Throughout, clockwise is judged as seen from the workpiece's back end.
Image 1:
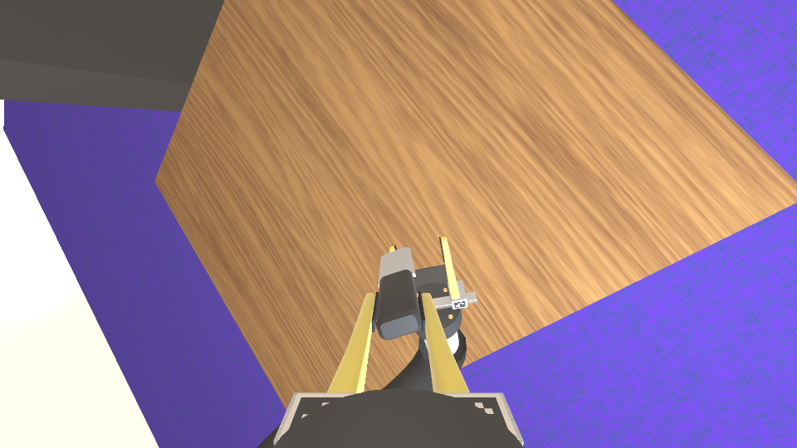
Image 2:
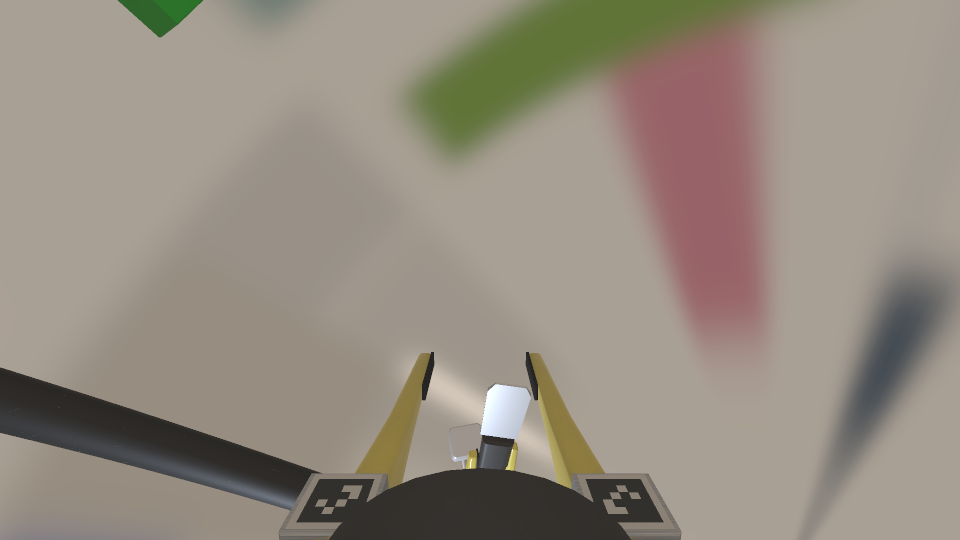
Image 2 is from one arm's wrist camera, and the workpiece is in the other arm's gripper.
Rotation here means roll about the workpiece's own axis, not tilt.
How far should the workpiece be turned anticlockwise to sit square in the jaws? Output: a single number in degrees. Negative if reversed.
-18
